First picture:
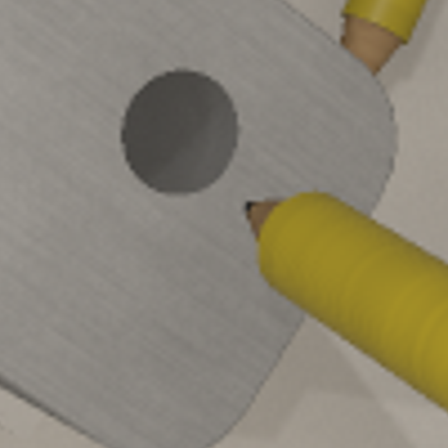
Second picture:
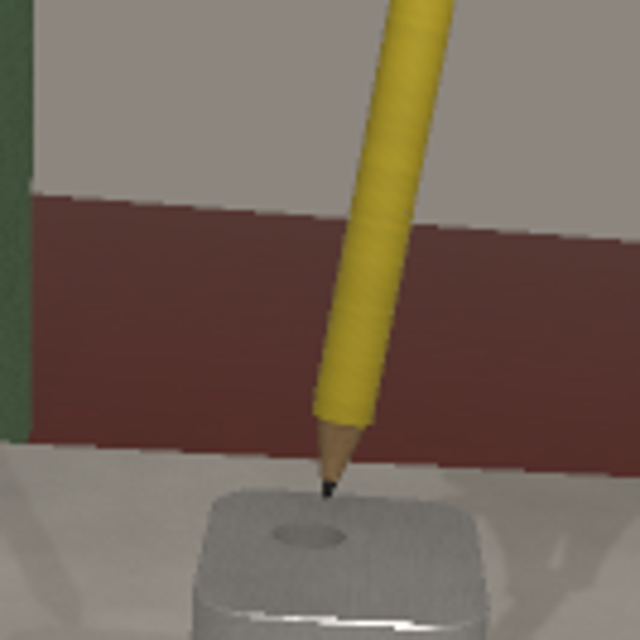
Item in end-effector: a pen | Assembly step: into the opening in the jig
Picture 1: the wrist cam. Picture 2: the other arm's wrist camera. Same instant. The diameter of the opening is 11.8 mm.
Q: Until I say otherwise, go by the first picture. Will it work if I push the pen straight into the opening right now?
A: No. Tilt the pen's back end 8 deg toward the top of the picture, pivoting on its leading end. Shift the pen 5.1 mm toward the top of the picture and 7.1 mm toward the viewer. Then push it straight in.
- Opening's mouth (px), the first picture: (180,132)
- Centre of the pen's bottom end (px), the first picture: (248,206)
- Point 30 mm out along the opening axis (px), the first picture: (315,163)
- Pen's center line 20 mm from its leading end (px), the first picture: (336,263)
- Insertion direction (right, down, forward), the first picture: [-0.47, 0.00, 0.88]
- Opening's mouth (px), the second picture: (308,535)
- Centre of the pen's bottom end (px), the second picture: (326,498)
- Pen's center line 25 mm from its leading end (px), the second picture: (354,350)
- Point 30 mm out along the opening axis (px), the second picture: (320,353)
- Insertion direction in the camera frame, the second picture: [-0.11, 0.92, 0.38]
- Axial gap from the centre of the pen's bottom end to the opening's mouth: 3.4 mm
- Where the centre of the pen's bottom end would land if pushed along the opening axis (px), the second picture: (324,518)
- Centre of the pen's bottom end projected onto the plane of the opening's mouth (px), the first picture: (234,202)
